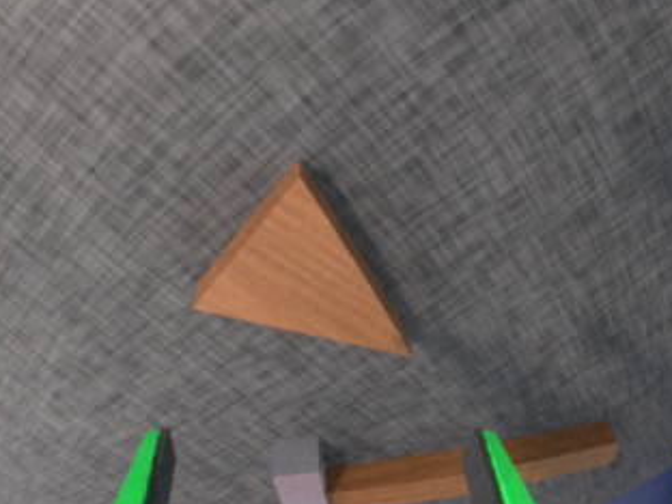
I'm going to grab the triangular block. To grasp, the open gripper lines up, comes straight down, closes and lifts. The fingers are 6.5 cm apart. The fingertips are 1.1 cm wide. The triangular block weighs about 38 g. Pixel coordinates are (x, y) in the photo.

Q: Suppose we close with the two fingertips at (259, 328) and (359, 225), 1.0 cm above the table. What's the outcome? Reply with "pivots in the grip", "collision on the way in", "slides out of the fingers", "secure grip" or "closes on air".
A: secure grip
